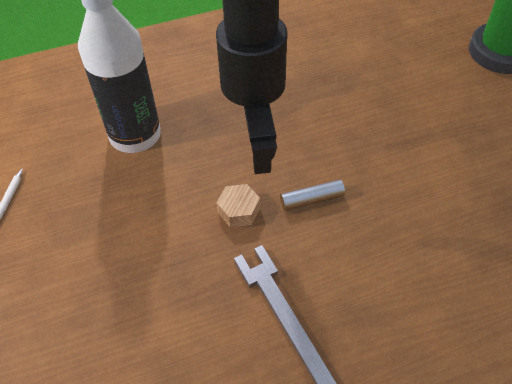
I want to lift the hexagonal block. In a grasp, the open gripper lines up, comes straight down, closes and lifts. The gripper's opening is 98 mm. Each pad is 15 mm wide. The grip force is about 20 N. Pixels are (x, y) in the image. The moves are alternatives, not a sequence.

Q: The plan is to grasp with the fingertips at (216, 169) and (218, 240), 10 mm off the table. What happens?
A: It slips out as the fingers close.

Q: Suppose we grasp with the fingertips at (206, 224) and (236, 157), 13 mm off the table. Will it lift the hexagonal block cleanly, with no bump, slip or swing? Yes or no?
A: No

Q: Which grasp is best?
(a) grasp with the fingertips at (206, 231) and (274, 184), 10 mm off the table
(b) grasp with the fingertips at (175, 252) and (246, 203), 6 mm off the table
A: (a)

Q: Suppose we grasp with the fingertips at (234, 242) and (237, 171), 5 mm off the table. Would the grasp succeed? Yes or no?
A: Yes

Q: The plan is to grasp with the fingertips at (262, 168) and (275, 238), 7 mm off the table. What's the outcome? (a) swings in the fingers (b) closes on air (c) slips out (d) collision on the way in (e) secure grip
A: b

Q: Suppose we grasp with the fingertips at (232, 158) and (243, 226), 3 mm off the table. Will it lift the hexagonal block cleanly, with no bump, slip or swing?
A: Yes

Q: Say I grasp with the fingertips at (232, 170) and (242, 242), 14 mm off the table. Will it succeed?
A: Yes.

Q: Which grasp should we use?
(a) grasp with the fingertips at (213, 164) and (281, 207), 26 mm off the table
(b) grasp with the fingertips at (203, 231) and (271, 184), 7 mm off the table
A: (b)

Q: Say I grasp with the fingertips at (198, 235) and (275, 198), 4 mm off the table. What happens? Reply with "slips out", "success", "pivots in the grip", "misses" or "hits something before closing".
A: hits something before closing

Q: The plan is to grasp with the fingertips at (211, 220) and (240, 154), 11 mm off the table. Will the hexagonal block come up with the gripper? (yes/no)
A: no

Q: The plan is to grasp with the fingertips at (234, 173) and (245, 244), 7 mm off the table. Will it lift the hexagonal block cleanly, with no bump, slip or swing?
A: Yes.
